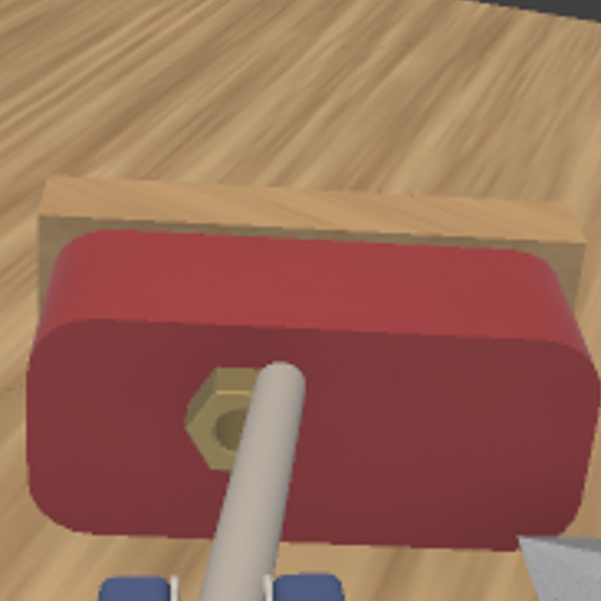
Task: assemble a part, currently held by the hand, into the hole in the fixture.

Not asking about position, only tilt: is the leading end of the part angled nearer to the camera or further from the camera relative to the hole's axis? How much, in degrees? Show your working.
If it were straight, the part would be seen about 32° from end-on
It's seen about 21° from end-on
Its rear end leans 32 - 21 = 11° nearer to the camera, so its leading end points further from the camera
Answer: further, 11°
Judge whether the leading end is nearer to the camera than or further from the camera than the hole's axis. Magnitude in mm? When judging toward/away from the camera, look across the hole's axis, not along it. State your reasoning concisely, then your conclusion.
Leading end at x=280, y=386, hole at x=240, y=433
Gap along the axis ≈ 2.1 mm
Pushed straight in, it lands at x=280, y=379
Its miss has a component of 53.1 px nearer to the camera
Scale that way ≈ 5.12 px/mm
Offset = 53.1 / 5.12 = 10.4 mm
Answer: nearer, 10.4 mm
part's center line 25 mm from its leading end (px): x=267, y=448
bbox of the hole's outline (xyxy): [215, 411, 266, 454]
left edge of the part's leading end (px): x=255, y=385
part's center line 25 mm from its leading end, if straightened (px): x=284, y=478
